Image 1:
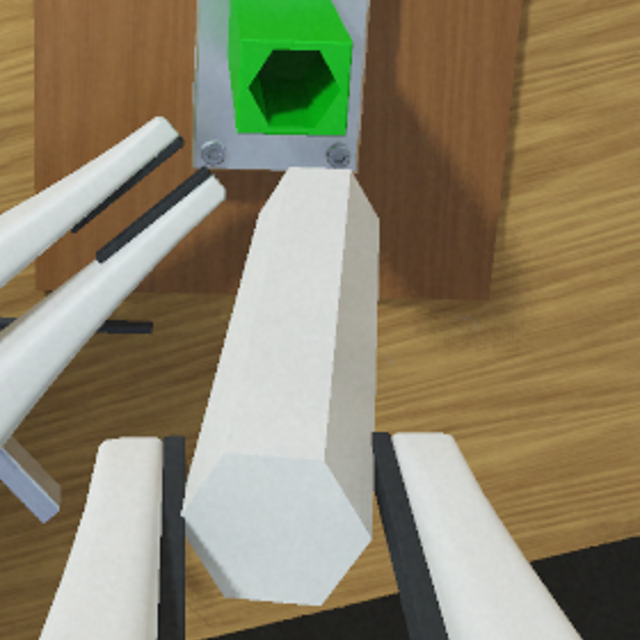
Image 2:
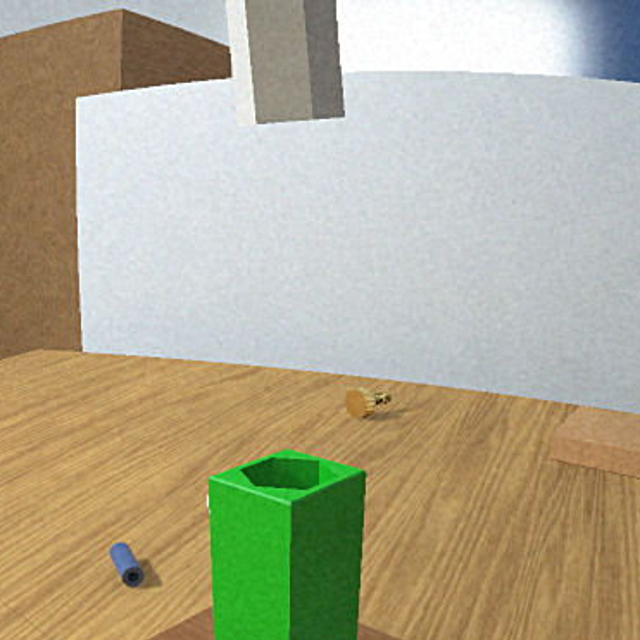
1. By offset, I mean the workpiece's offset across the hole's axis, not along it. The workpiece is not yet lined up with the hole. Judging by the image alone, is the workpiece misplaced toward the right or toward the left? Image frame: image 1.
Toward the left

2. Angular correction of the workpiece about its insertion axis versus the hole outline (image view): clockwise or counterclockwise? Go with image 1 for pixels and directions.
clockwise

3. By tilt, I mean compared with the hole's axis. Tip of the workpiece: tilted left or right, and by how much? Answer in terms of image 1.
Right by 9.0°

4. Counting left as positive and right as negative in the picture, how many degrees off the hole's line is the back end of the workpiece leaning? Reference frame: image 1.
9.0°
